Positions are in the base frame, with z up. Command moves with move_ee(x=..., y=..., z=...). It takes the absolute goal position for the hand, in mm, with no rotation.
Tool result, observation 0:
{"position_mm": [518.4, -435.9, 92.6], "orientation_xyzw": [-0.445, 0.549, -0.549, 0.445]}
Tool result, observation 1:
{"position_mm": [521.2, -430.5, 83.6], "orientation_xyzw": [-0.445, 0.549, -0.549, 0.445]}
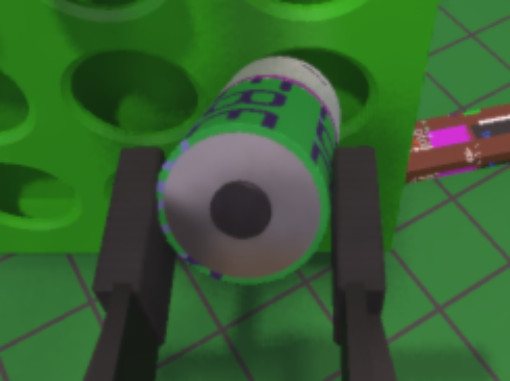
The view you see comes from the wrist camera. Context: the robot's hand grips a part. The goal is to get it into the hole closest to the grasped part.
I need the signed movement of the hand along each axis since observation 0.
[2.8, 5.4, -9.0]

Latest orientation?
[-0.445, 0.549, -0.549, 0.445]

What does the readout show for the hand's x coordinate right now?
521.2 mm

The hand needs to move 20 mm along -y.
move_ee(x=521.2, y=-450.5, z=83.6)
